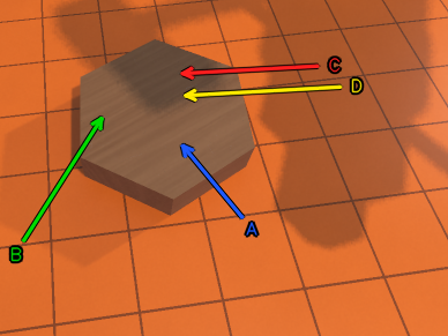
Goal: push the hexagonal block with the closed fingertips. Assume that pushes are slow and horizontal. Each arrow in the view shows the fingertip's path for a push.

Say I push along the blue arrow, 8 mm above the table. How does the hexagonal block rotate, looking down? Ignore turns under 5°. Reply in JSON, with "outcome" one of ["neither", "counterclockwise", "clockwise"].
{"outcome": "neither"}
